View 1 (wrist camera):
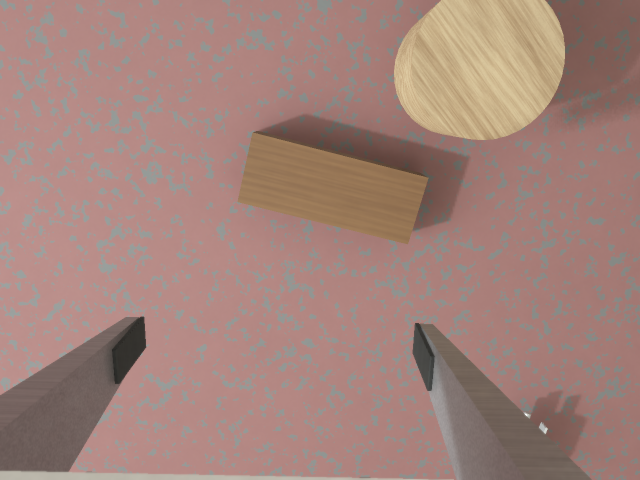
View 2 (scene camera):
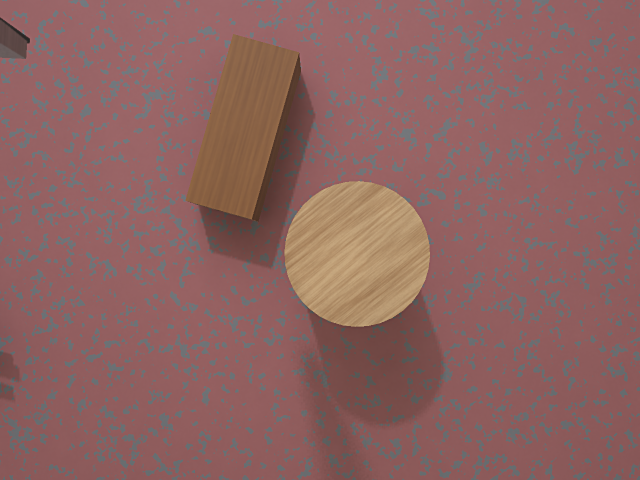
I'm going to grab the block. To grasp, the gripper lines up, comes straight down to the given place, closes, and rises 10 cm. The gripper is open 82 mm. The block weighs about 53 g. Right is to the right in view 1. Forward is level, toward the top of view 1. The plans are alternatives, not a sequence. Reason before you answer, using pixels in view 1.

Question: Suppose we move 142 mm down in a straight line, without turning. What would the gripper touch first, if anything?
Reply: Path of the gripper's tip: (279, 334) to (297, 229)
Height above the table: 154 mm to 12 mm
After 131 mm, a finger hits the block at (370, 235).
Answer: The block

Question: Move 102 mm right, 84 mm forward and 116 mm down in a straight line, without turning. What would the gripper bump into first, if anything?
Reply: Path of the gripper's tip: (279, 334) to (502, 75)
Height above the table: 154 mm to 38 mm
After 166 mm, a finger hits the cylinder at (413, 69).
Answer: The cylinder
